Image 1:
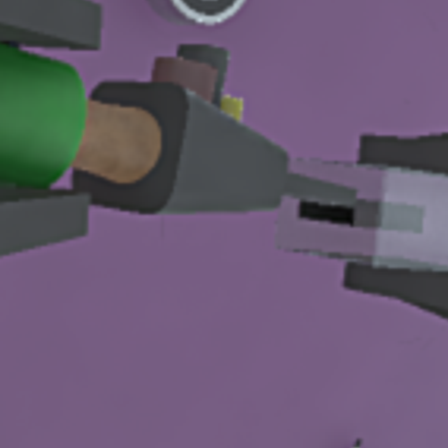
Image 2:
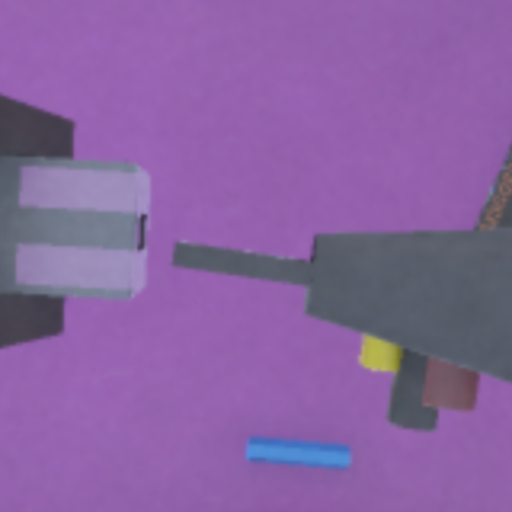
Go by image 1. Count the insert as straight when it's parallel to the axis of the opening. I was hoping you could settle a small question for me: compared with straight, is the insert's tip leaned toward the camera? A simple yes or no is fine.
No
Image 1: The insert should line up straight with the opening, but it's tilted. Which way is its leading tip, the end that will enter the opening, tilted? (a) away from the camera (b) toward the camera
a
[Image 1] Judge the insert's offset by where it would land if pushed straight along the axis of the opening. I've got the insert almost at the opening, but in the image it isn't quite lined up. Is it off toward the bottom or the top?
top
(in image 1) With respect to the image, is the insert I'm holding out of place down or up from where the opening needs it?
up
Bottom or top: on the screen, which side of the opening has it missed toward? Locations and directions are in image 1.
top
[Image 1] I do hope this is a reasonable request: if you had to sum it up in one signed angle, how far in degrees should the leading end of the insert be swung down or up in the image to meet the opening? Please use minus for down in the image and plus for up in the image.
+5°
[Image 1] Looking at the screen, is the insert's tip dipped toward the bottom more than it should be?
Yes
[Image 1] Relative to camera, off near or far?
Near
